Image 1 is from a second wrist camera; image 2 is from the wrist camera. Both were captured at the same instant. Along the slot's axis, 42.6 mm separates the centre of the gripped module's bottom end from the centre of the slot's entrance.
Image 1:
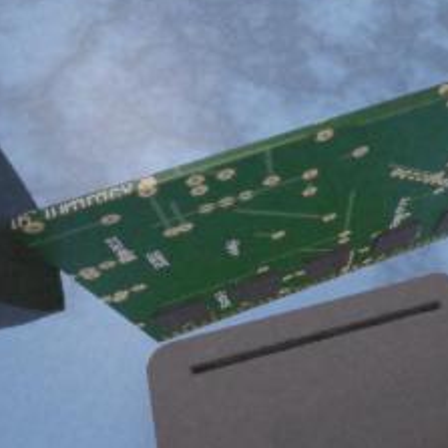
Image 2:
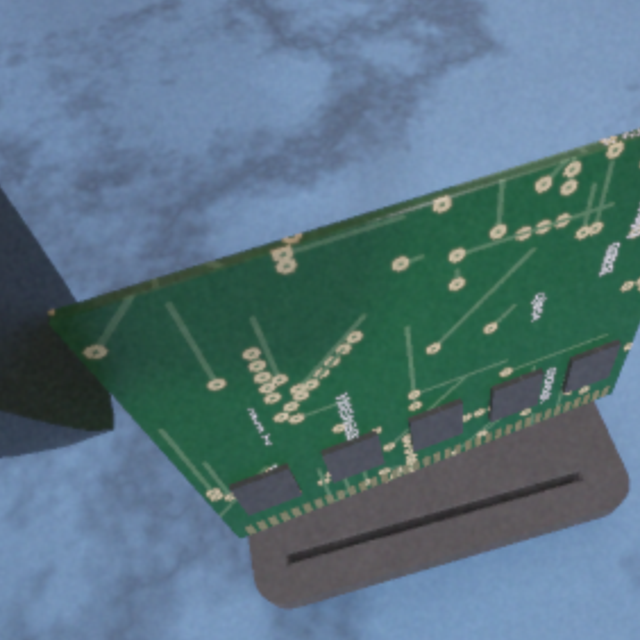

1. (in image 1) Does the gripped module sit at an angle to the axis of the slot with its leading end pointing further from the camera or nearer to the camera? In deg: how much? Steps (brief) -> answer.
Leading end at [323, 279]
50 mm back along its center line: [335, 171]
If it were straight, that would be at [324, 148]
The difference has a component of 23.1 px nearer to the camera
At about 6.32 px/mm, that's 23.1 / 6.32 = 3.7 mm
Its top leans asin(3.7 / 50) = 4° that way, so its leading end points further from the camera
So: Further, 4°

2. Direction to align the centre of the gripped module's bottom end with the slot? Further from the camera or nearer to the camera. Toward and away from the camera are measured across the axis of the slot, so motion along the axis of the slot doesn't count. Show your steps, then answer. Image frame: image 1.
Image 1: leading end at [323, 279], slot at [319, 336]
Image 2: leading end at [434, 459], slot at [437, 515]
Let g be the gap along the axis, d the offset away from image 1's camera, and s the offset to the right in image 1
s ≈ 1.1 mm
In image 1 it looks 12.1 mm out along the axis: 0.26 g + 0.97 d - 0.01 s = 12.1
In image 2 it looks 9.9 mm out along the axis: 0.26 g - 0.96 d - 0.06 s = 9.9
Solving: g = 42.4 mm, d = 1.1 mm
So: Nearer

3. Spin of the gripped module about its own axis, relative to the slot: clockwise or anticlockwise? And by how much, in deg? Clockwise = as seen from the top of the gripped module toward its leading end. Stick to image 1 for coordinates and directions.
Anticlockwise, 6°
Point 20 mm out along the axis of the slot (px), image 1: [319, 315]
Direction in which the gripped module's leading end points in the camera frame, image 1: [-0.05, 0.37, 0.93]
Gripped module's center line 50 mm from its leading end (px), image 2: [423, 280]
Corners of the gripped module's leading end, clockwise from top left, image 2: [246, 527], [600, 390], [604, 396], [248, 536]
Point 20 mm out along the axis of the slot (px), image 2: [438, 490]
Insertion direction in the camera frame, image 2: [0.02, 0.51, 0.86]
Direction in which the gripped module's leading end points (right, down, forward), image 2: [0.05, 0.57, 0.82]
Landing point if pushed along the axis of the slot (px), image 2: [433, 521]
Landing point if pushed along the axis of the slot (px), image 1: [323, 332]
